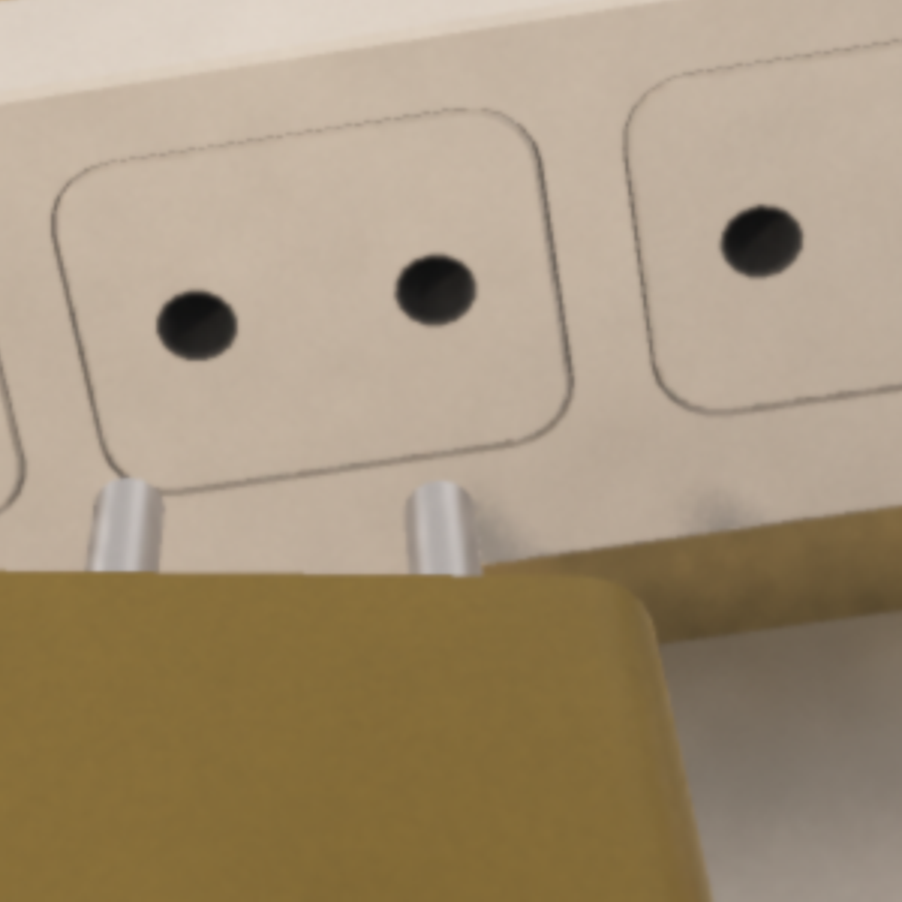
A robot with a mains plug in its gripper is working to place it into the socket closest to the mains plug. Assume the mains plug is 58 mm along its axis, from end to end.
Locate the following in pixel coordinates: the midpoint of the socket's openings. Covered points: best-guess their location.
(315, 308)
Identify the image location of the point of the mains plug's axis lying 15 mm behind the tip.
(281, 676)
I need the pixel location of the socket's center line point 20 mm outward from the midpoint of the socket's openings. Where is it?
(321, 463)
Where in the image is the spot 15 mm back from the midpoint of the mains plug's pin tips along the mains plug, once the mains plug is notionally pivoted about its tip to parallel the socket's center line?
(285, 676)
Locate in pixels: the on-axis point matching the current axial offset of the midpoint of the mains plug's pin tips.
(327, 624)
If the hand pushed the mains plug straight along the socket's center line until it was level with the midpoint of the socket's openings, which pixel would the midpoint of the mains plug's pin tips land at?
(281, 207)
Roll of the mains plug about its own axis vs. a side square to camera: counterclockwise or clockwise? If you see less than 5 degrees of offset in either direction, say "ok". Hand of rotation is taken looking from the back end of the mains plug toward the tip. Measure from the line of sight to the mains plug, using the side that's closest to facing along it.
ok
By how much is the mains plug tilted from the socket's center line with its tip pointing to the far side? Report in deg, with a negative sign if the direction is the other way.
0
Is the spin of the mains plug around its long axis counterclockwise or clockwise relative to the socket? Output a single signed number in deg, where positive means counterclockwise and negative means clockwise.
-10
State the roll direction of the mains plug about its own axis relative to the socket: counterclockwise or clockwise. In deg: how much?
10 degrees clockwise
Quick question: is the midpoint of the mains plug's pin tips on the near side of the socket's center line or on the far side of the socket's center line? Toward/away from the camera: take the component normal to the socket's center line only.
Near side
